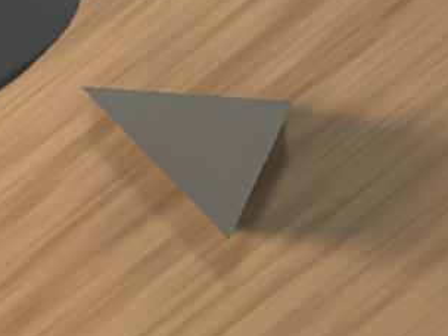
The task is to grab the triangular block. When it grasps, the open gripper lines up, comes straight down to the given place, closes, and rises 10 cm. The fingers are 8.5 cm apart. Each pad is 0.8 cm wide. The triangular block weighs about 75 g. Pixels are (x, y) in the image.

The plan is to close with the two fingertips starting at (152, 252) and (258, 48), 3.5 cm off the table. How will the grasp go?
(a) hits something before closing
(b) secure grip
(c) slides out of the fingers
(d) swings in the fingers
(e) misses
b
